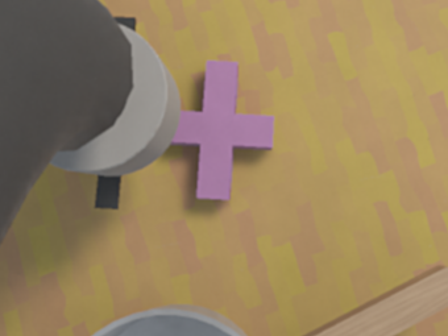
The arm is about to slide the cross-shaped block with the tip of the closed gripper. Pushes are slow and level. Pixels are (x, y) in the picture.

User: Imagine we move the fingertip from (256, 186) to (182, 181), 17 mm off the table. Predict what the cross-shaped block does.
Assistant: It slides, and turns clockwise by about 40° (seen from above).
